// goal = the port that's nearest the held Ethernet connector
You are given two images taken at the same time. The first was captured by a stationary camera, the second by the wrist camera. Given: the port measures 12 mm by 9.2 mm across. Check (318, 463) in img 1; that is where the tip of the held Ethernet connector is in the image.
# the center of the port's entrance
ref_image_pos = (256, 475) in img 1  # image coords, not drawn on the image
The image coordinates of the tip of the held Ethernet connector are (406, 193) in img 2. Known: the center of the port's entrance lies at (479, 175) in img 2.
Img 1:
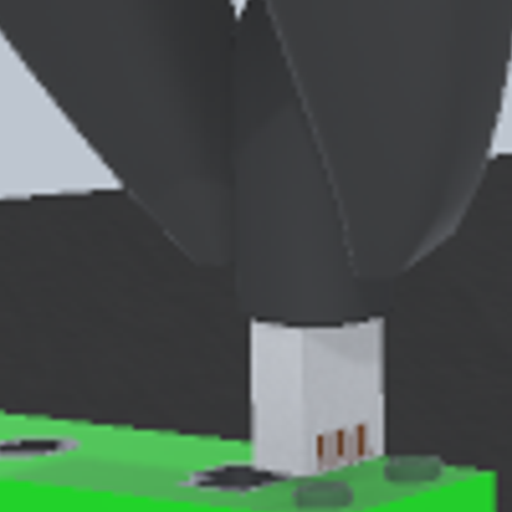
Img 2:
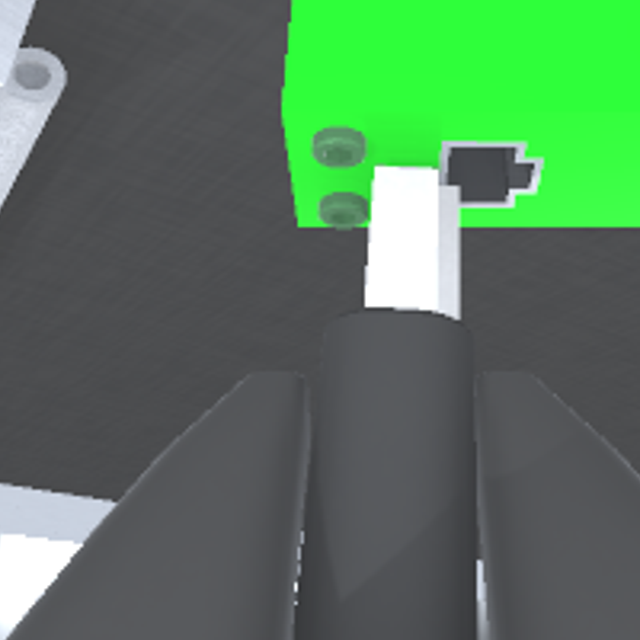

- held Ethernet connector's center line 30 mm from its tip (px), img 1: (313, 159)
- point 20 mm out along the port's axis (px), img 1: (244, 275)
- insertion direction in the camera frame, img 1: [0.04, 0.98, 0.20]
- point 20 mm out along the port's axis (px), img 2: (494, 369)
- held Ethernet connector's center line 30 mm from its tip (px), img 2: (390, 518)
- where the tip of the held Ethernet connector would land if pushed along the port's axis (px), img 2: (406, 177)
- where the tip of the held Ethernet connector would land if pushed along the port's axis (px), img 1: (320, 482)
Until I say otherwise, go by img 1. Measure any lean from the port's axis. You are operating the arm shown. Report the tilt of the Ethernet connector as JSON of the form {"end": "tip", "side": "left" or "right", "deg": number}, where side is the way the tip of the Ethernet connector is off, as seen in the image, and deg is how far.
{"end": "tip", "side": "left", "deg": 2}
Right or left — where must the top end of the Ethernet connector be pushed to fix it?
It must be pushed to the left.
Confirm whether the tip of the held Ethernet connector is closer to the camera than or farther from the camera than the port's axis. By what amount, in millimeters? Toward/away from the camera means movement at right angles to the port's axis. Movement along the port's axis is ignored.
closer, 5.1 mm
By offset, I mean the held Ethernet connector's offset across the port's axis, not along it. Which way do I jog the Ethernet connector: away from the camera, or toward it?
away
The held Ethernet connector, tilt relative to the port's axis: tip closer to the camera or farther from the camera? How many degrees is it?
farther, 2 degrees
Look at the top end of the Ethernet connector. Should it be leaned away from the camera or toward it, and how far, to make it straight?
Away from the camera, 2 degrees
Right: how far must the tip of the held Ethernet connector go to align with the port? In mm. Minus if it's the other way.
-6.1
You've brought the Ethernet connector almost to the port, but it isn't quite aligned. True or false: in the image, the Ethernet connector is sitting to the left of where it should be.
False
